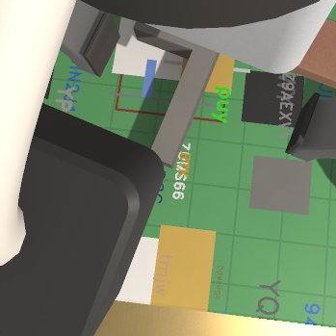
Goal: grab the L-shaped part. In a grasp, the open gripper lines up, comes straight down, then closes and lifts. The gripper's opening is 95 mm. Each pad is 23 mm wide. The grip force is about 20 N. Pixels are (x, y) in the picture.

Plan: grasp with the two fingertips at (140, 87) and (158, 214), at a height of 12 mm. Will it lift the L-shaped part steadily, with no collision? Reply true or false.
false
